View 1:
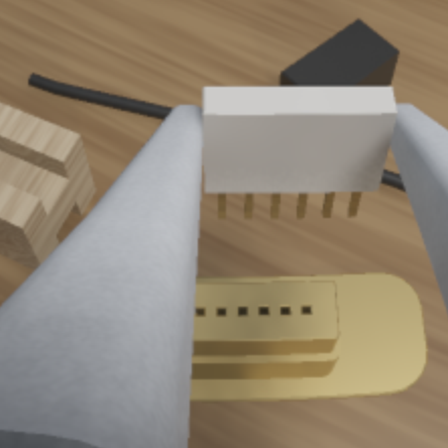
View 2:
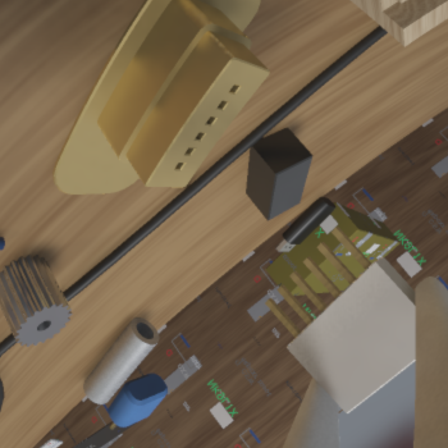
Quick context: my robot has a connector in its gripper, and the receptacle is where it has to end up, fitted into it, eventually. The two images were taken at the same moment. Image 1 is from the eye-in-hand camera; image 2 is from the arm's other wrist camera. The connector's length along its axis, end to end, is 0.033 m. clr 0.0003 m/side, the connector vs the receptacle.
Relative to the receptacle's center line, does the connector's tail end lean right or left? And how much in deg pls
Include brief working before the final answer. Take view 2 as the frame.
Leading end at [299, 266]
30 mm back along its center line: [386, 362]
If it were straight, that would be at [381, 367]
The difference has a component of 6.9 px right
At about 4.39 px/mm, that's 6.9 / 4.39 = 1.6 mm
Its tail end leans asin(1.6 / 30) = 3° that way, so its leading end points left
Answer: Right, 3°

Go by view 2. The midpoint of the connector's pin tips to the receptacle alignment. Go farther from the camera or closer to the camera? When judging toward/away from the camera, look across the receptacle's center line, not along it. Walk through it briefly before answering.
View 2: leading end at [299, 266], receptacle at [205, 129]
View 1: leading end at [287, 215], receptacle at [253, 310]
Let g be the gap along the axis, d the offset away from view 2's camera, and s the offset to the right in view 2
s ≈ -2.9 mm
In view 2 it looks 37.9 mm out along the axis: 0.81 g + 0.58 d + 0.01 s = 37.9
In view 1 it looks 19.2 mm out along the axis: 0.35 g + 0.87 d + 0.35 s = 19.2
Solving: g = 42.4 mm, d = 6.2 mm
Answer: Closer

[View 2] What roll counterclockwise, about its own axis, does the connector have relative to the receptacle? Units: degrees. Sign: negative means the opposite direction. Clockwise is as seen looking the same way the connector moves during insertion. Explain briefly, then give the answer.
Across its leading end, its midline runs from [266, 302] to [336, 227]
Matched to the receptacle, that would run from [266, 302] to [336, 227]
So it's rolled about 0°
Answer: 0

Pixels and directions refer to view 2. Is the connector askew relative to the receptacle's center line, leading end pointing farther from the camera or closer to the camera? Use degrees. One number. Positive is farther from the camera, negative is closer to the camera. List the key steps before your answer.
If it were straight, the connector would be seen about 74° from end-on
It's seen about 80° from end-on
Its tail end leans 80 - 74 = 6° farther from the camera, so its leading end points closer to the camera
Answer: -6
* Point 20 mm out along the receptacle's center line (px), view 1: [256, 279]
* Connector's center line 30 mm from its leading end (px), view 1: [298, 113]
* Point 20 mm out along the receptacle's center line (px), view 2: [248, 182]
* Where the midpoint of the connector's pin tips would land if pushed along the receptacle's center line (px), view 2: [205, 146]
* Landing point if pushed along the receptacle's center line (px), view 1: [275, 293]

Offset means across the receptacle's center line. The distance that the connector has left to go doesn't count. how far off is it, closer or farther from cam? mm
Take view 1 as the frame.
farther, 5.1 mm

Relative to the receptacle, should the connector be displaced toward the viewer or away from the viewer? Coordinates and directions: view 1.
Toward the viewer
